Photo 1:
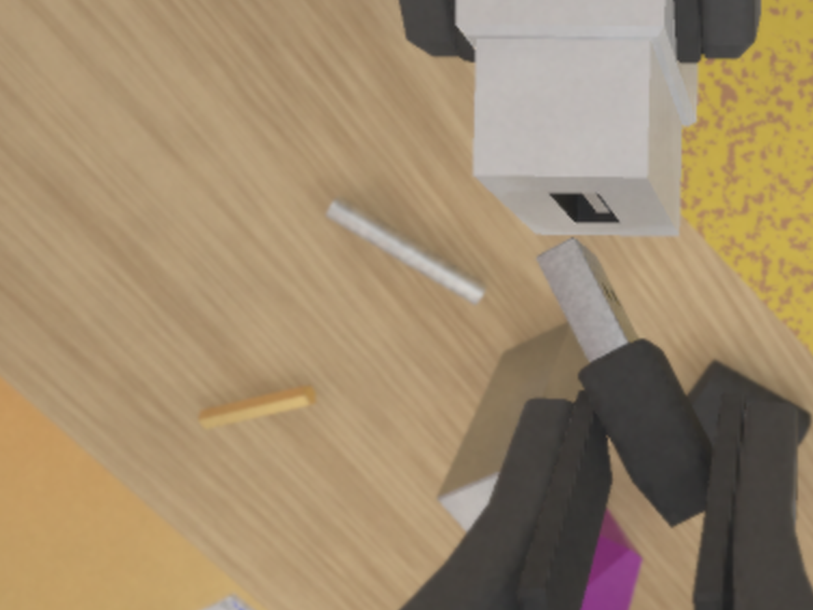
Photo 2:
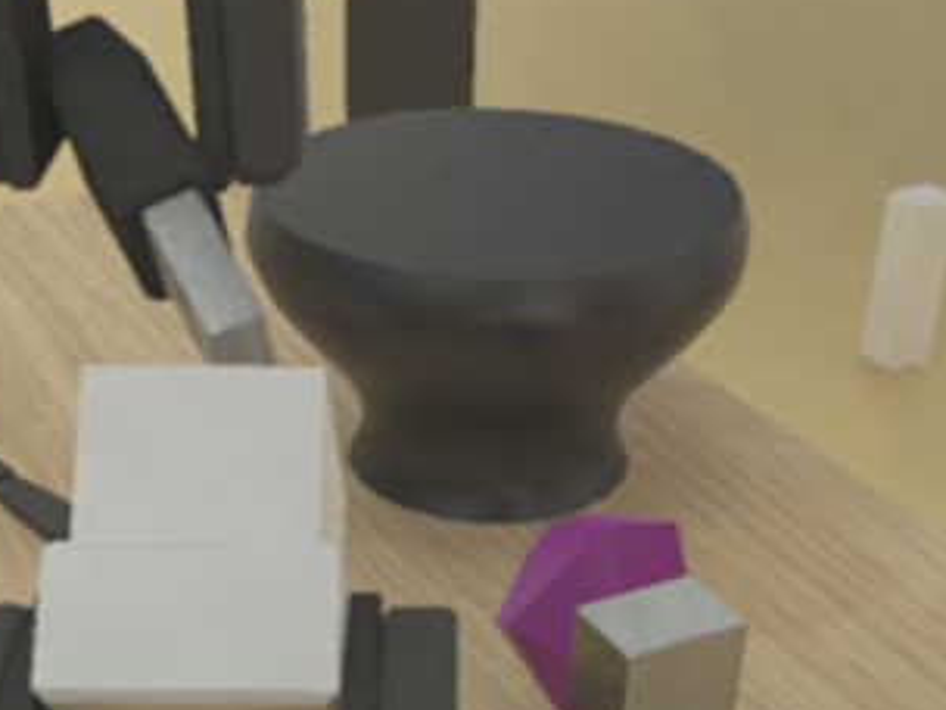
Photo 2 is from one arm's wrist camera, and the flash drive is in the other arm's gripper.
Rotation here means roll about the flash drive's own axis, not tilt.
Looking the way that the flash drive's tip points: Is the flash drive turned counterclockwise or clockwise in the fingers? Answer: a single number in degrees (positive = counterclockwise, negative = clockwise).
-0.8
